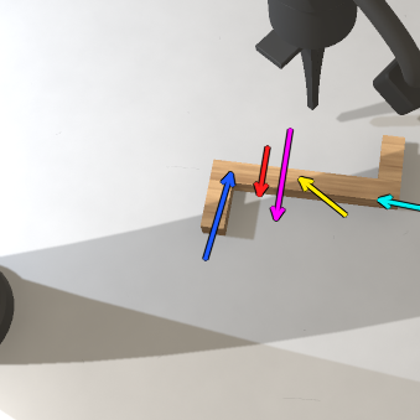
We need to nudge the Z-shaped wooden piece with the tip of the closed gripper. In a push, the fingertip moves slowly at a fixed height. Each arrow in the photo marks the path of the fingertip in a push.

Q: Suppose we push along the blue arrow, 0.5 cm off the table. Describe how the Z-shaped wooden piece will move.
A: It slides, and turns clockwise by about 25° (seen from above).
